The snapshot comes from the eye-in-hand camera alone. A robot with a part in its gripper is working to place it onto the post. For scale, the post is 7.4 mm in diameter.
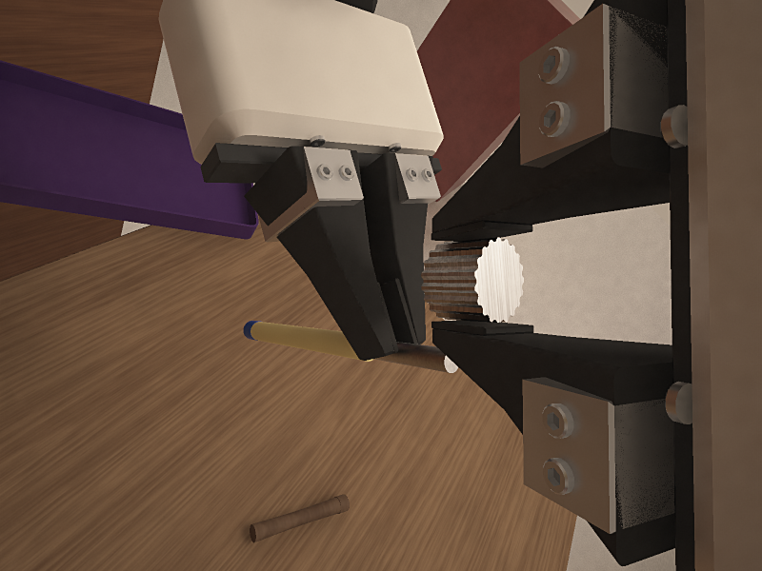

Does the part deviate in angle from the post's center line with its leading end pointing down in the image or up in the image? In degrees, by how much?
1° up
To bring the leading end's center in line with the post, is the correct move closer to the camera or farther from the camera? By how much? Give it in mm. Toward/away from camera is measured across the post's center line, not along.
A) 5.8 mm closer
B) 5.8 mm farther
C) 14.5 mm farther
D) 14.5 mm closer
B
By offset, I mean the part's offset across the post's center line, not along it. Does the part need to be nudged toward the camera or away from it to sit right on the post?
Away from it
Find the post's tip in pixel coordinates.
[452, 361]
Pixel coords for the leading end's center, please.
[447, 280]
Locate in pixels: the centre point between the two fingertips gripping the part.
[453, 280]
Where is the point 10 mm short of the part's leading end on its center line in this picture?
[475, 280]
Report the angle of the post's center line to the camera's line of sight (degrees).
51
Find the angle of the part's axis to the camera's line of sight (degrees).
50
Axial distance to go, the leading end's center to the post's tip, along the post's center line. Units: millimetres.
1.2 mm
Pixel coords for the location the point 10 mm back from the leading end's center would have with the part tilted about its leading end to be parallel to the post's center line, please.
[475, 280]
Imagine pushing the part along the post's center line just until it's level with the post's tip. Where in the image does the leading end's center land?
[444, 280]
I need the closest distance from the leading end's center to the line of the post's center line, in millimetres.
24.6
